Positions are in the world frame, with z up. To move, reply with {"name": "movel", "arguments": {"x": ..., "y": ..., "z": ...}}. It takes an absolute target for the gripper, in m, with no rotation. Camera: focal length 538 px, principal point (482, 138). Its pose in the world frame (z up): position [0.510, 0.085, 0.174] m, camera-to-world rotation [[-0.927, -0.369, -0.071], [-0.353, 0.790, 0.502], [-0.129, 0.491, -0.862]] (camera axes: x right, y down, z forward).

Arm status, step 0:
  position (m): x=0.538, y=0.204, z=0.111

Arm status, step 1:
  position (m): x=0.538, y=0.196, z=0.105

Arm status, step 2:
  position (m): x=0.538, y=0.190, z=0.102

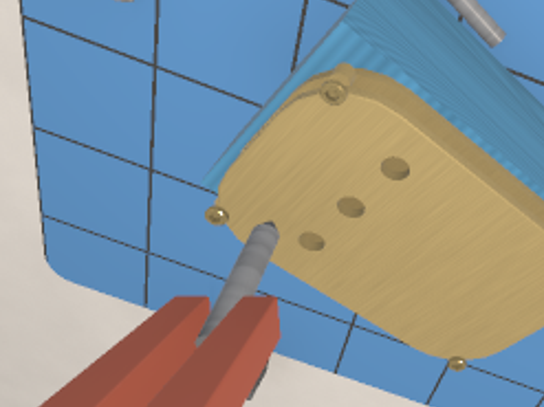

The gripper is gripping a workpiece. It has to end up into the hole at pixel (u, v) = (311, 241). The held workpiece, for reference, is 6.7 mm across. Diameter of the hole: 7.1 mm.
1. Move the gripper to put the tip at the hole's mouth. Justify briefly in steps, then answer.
Now at x=0.538, y=0.190, z=0.102
Move by x=-0.010, y=0.005, z=-0.004
x: 0.538 - 0.010 = 0.528
y: 0.190 + 0.005 = 0.195
z: 0.102 - 0.004 = 0.098
=> {"name": "movel", "arguments": {"x": 0.528, "y": 0.195, "z": 0.098}}
